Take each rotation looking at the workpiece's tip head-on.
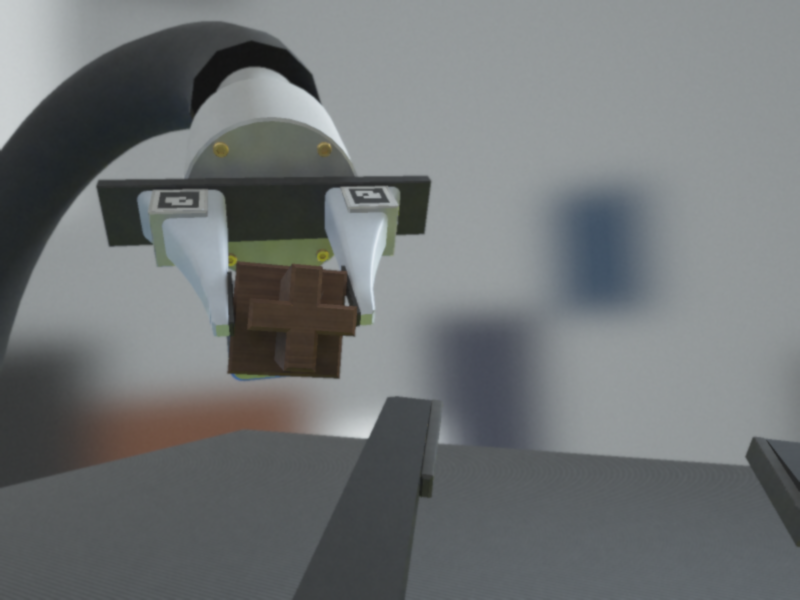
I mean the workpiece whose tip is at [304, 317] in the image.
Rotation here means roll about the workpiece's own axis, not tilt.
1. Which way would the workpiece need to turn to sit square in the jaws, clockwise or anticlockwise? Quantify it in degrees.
anticlockwise, 8°
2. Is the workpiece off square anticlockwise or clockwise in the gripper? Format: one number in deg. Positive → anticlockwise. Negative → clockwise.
-8
